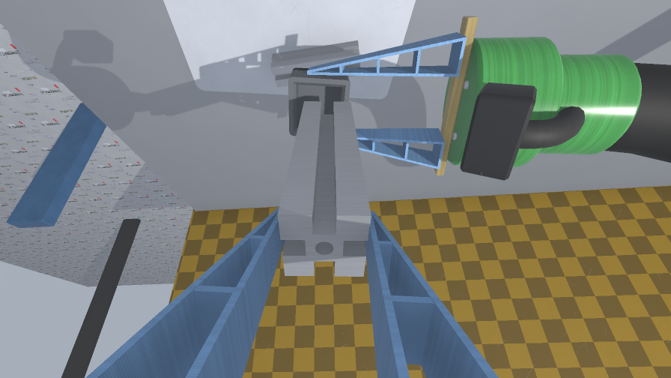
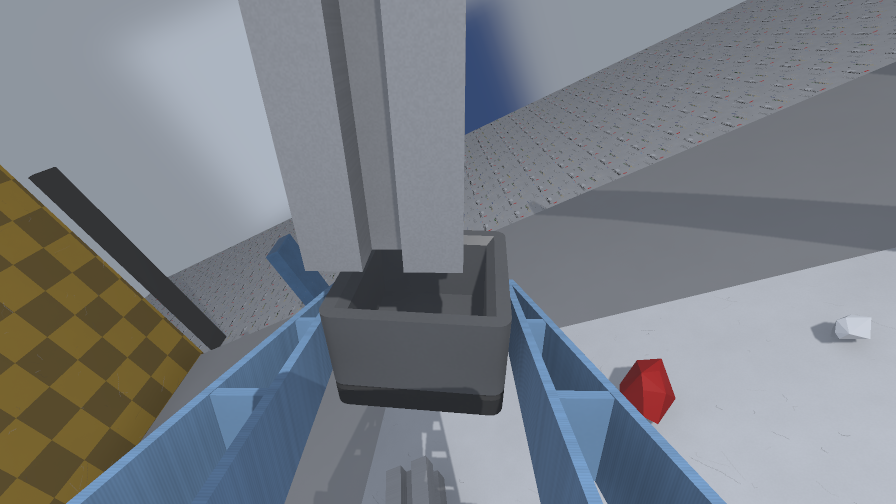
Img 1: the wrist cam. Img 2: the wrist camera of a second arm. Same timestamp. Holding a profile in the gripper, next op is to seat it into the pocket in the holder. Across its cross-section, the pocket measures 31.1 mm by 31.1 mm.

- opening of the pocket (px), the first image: [318, 109]
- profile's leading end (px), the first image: [327, 123]
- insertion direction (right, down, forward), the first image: [-0.01, -0.57, 0.82]
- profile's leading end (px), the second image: [395, 234]
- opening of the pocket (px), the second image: [424, 267]
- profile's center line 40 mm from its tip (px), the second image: [375, 21]
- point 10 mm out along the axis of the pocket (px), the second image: [423, 231]
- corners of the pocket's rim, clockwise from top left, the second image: [379, 235], [487, 239], [486, 310], [345, 302]
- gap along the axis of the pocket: 12.6 mm
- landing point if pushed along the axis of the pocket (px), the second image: [399, 281]
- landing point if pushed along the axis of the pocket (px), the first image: [327, 117]
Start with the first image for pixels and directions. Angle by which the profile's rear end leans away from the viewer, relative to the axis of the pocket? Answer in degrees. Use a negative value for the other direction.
0.4
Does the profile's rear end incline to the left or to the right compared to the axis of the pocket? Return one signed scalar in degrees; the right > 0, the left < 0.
-0.5
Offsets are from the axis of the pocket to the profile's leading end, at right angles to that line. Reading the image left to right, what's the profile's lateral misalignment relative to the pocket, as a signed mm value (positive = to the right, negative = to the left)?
+6.5 mm
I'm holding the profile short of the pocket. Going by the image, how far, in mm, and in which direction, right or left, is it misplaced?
6.5 mm, right
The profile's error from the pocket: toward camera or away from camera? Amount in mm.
Away from camera, 5.2 mm.
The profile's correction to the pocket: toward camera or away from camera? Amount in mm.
Toward camera, 5.2 mm.
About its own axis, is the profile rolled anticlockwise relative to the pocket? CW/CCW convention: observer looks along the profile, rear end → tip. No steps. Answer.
yes
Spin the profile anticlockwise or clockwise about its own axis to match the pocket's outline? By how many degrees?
clockwise, 2.7°
